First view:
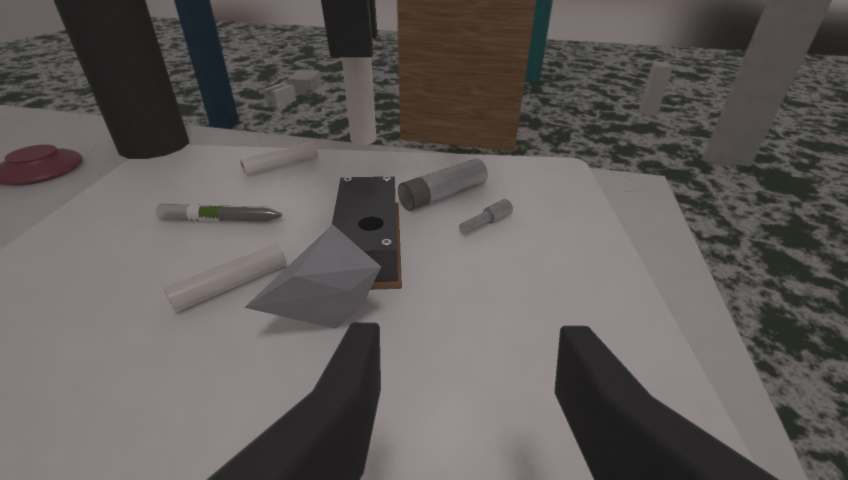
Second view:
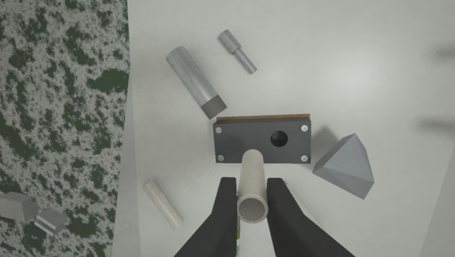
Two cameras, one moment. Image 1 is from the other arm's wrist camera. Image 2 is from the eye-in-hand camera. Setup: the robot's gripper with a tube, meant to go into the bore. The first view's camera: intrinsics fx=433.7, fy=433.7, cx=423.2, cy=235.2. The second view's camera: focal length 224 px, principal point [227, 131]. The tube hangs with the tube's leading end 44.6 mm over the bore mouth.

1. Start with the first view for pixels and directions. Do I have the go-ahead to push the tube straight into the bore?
No. Tilt the tube's rear end 5.1° farther from the camera, pivoting on its tip. Move the tube 1 mm right and 19 mm closer to the camera. Then slide it straight in.
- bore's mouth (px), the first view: [370, 223]
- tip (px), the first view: [363, 138]
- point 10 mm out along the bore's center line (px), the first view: [369, 208]
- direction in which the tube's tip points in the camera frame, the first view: [-0.01, 0.76, 0.65]
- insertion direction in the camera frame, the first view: [-0.01, 0.82, 0.58]
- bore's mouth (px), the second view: [279, 138]
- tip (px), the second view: [252, 158]
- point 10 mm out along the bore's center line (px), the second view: [279, 142]
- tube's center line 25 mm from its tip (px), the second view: [252, 173]
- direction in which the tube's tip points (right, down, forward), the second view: [0.11, -0.23, 0.97]
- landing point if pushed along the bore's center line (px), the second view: [257, 141]
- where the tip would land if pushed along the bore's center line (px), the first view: [368, 207]
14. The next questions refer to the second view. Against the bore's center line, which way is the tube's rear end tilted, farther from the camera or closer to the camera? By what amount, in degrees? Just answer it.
0.5° closer
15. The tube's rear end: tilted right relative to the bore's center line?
yes
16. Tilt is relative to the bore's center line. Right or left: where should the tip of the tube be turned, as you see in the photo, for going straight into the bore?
right
